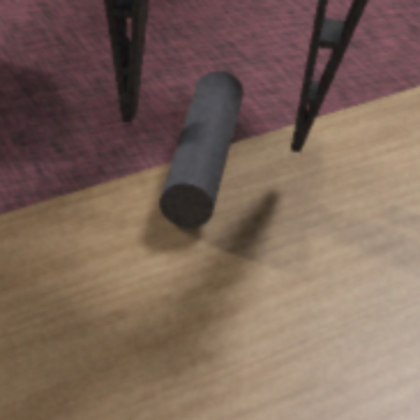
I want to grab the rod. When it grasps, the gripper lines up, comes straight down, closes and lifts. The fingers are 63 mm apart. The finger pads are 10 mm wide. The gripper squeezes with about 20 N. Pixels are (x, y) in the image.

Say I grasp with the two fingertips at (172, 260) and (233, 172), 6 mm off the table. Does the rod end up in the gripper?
No
